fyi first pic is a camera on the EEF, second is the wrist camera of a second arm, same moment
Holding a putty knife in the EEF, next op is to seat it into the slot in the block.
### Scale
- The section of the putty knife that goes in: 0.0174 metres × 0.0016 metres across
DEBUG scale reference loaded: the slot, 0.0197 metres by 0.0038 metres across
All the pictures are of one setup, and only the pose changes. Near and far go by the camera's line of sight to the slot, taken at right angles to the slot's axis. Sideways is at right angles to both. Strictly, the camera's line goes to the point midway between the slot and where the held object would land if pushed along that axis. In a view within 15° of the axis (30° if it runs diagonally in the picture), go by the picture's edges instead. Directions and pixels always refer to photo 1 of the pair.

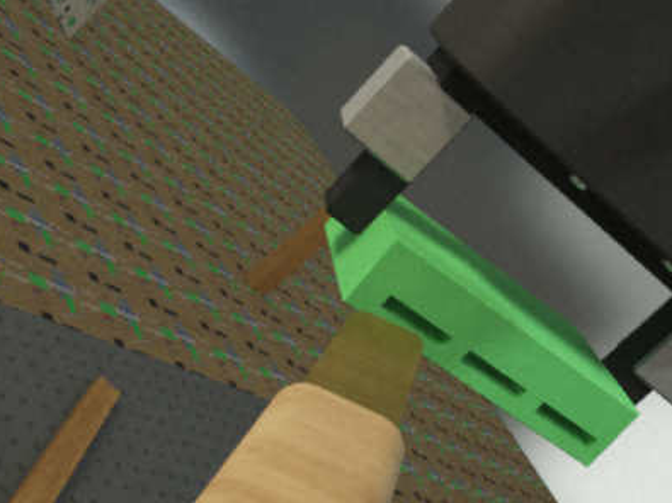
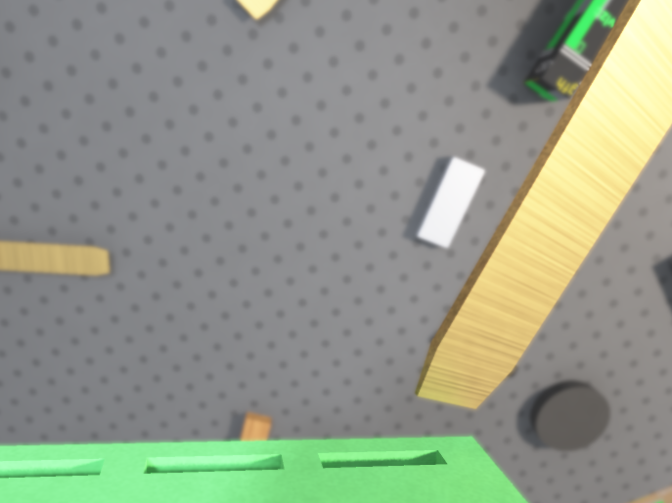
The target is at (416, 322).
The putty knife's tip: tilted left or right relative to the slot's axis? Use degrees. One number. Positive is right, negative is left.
+10
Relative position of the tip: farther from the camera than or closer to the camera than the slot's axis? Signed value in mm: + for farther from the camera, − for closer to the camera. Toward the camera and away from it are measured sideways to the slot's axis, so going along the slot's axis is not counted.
-7
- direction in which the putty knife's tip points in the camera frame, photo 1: [0.18, -0.13, 0.97]

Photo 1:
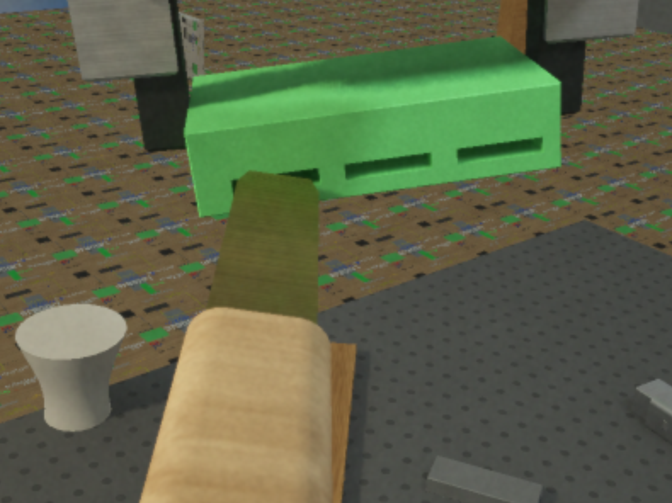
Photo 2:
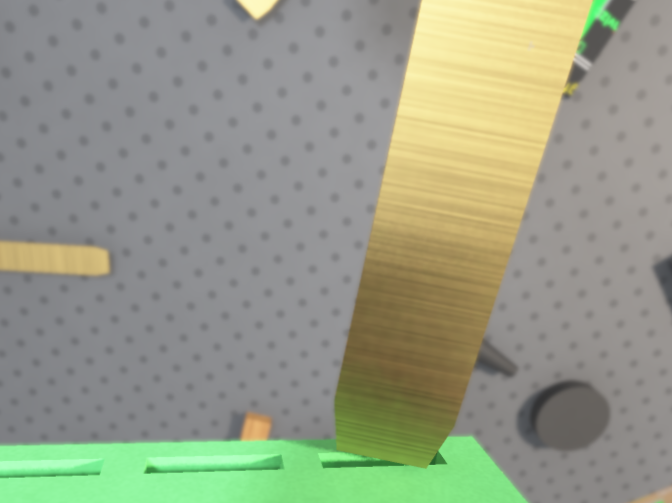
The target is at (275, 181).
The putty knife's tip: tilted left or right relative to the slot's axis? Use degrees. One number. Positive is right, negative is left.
+5
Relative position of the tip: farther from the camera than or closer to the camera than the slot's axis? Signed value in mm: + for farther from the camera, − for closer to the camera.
-2
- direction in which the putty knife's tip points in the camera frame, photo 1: [-0.01, -0.40, 0.92]

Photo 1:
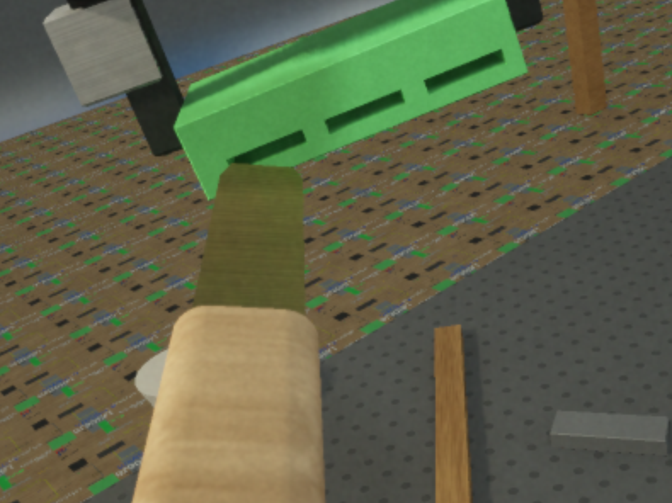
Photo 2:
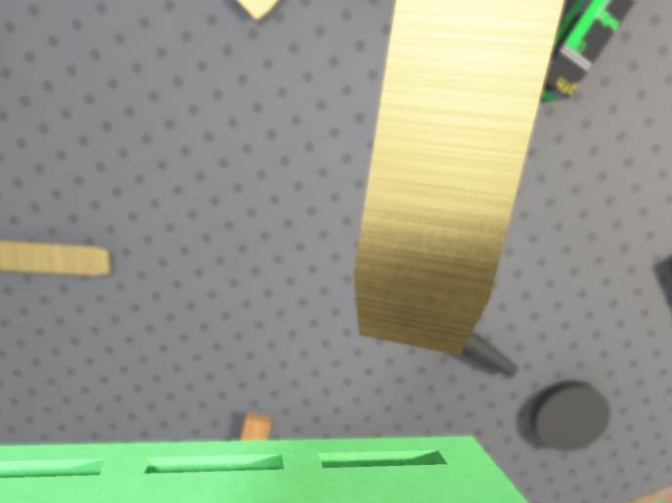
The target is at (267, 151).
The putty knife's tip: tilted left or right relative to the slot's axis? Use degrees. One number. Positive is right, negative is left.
+1
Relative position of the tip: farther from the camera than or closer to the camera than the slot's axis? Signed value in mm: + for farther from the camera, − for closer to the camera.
-2
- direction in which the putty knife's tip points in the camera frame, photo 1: [-0.04, -0.41, 0.91]

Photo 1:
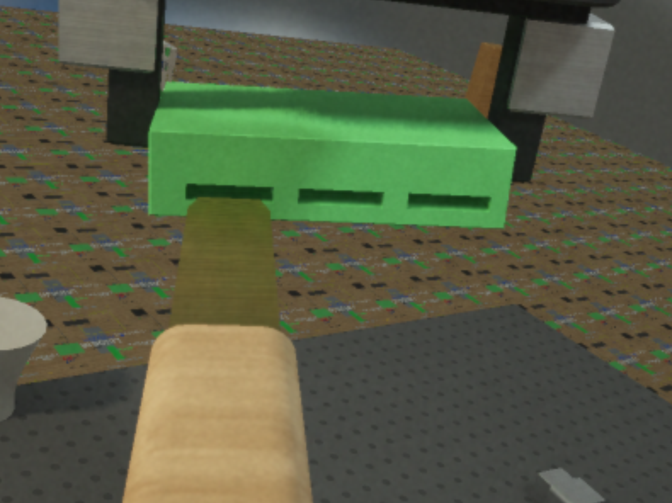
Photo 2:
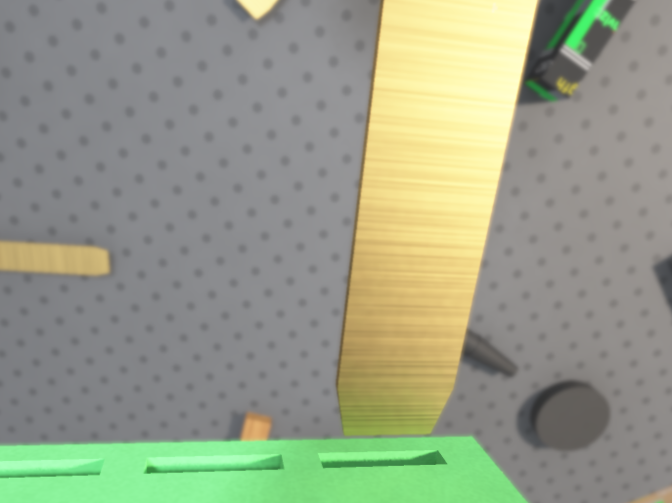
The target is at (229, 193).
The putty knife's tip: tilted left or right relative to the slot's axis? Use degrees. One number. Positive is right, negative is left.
0
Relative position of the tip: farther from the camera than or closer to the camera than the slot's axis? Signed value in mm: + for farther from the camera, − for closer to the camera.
0
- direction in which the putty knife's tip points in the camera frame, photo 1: [-0.09, -0.36, 0.93]

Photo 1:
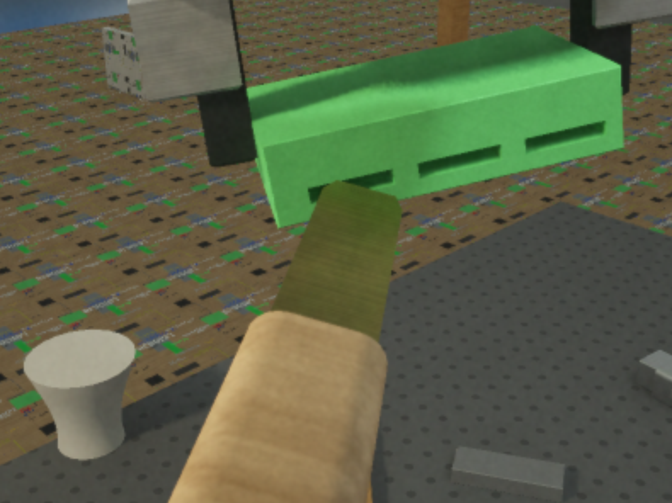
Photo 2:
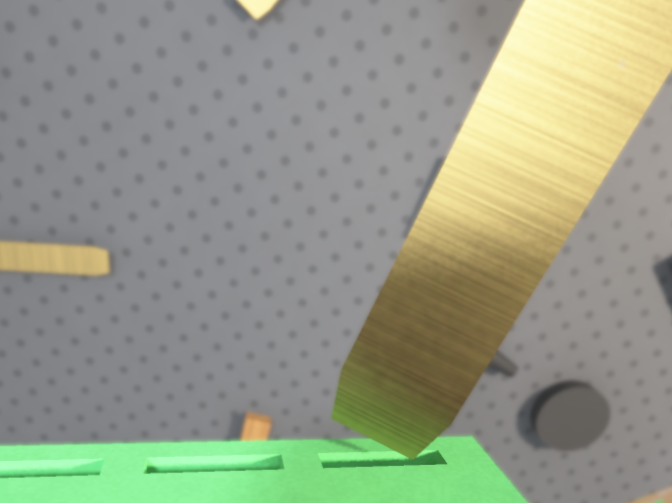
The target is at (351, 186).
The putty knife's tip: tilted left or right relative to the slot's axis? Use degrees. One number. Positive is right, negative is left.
+16
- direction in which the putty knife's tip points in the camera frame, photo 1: [0.14, -0.38, 0.92]

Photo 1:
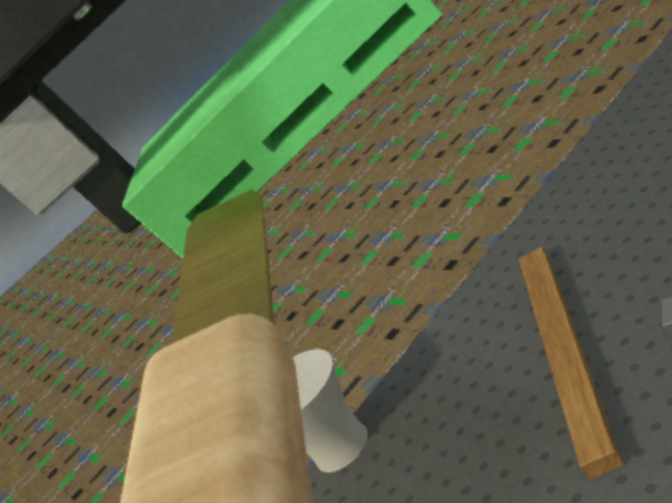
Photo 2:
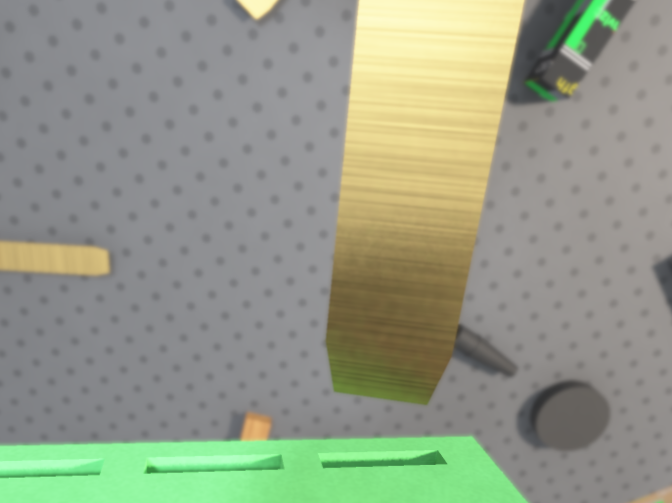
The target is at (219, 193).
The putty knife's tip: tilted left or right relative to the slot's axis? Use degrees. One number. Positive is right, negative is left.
0
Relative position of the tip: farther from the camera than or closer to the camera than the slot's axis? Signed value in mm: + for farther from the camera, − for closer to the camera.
-1
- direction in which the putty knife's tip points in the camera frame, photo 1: [-0.10, -0.35, 0.93]
